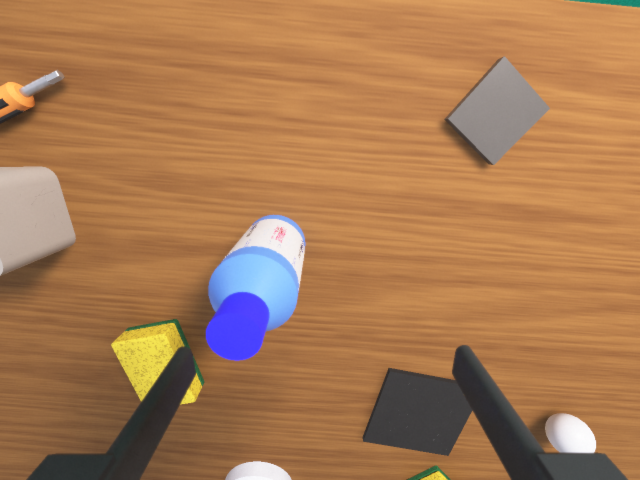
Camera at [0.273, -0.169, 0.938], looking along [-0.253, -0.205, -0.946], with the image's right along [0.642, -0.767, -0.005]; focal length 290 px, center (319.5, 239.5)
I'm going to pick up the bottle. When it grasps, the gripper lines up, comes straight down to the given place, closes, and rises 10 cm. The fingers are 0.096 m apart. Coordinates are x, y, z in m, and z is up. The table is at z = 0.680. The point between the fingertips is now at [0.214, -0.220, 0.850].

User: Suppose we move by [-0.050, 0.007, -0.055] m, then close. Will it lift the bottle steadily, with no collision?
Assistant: No.

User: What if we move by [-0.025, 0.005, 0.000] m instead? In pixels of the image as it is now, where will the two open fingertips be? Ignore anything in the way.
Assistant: [150, 393] and [395, 392]

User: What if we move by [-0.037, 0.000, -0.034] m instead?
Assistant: [184, 357] and [369, 356]
